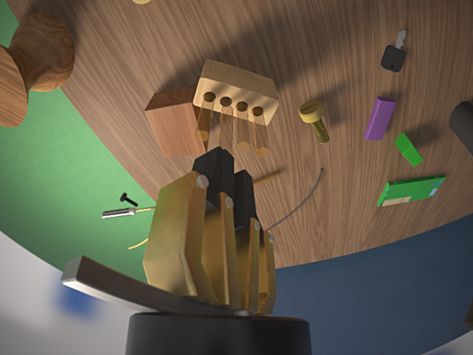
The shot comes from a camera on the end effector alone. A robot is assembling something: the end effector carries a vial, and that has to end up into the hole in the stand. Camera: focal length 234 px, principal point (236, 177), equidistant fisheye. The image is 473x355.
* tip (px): (227, 104)
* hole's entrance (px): (225, 101)
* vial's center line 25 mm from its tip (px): (226, 123)
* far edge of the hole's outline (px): (225, 107)
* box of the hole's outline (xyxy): [219, 96, 232, 107]
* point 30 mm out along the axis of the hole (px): (224, 124)
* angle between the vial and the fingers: 0.0°
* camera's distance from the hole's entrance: 17.7 cm
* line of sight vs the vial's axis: 30.0°
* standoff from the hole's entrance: 1.7 mm
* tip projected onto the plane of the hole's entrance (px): (227, 103)
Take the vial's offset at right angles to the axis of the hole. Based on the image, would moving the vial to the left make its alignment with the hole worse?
No
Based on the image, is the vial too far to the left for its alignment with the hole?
No
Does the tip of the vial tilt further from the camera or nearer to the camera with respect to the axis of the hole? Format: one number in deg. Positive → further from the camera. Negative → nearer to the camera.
0.0
